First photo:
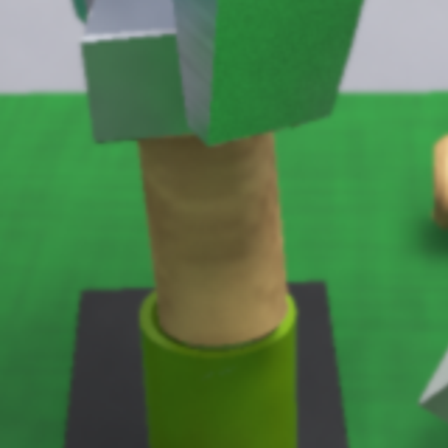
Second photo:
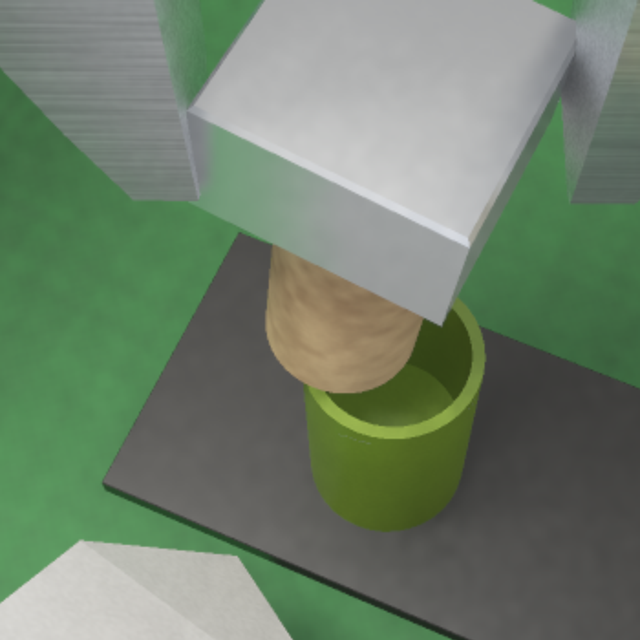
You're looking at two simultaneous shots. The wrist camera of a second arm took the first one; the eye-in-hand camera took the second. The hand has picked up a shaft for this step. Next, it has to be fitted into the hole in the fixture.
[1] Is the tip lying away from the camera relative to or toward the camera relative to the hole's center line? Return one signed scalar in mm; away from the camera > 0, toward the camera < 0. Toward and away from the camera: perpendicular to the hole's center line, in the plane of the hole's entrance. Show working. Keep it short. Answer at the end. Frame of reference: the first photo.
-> The first photo: tip at (224, 324), hole at (217, 312)
The second photo: tip at (339, 332), hole at (393, 353)
Let g be the gap along the axis, d the offset away from the first photo's camera, and s the offset to the right in the first photo
s ≈ 1.1 mm
In the first photo it looks -1.9 mm out along the axis: 0.83 g + 0.55 d = -1.9
In the second photo it looks -7.0 mm across the axis (right is positive): 0.94 d - 0.35 s = -7.0
Solving: g = 2.4 mm, d = -7.0 mm
=> -7.0
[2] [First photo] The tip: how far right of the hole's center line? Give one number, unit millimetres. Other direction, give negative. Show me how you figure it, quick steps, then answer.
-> Tip at (224, 324), hole at (217, 312)
Gap along the axis ≈ 2.4 mm
Pushed straight in, it lands at (225, 338)
Its miss has a component of 7.1 px right
Scale that way ≈ 6.58 px/mm
Offset = 7.1 / 6.58 = 1.1 mm
=> 1.1
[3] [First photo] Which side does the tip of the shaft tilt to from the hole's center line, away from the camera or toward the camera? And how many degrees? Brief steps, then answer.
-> Tip at (224, 324)
20 mm back along its center line: (211, 202)
If it were straight, that would be at (220, 207)
The difference has a component of 6.9 px away from the camera
At about 3.47 px/mm, that's 6.9 / 3.47 = 2.0 mm
Its top leans asin(2.0 / 20) = 6° that way, so its tip points toward the camera
=> Toward, 6°
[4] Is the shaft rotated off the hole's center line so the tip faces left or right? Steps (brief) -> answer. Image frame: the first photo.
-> Tip at (224, 324)
20 mm back along its center line: (211, 202)
If it were straight, that would be at (220, 207)
The difference has a component of 8.0 px left
At about 6.98 px/mm, that's 8.0 / 6.98 = 1.1 mm
Its top leans asin(1.1 / 20) = 3° that way, so its tip points right
=> Right
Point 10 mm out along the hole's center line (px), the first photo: (214, 256)
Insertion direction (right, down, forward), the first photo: [0.05, 0.85, 0.52]
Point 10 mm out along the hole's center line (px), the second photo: (395, 316)
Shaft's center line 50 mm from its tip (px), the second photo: (394, 66)
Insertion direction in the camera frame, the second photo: [0.01, 0.32, 0.95]
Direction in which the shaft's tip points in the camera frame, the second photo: [-0.11, 0.33, 0.94]
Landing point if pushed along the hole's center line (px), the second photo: (340, 341)
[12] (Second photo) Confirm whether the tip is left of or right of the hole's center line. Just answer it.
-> Left
